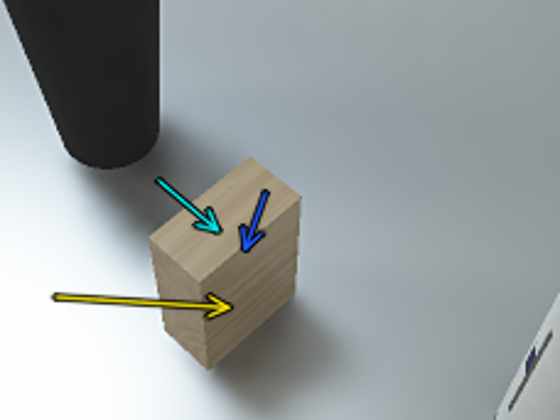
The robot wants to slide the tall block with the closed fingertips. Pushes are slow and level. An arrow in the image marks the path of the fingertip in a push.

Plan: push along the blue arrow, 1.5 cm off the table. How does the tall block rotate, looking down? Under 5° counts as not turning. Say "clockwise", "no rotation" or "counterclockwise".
no rotation
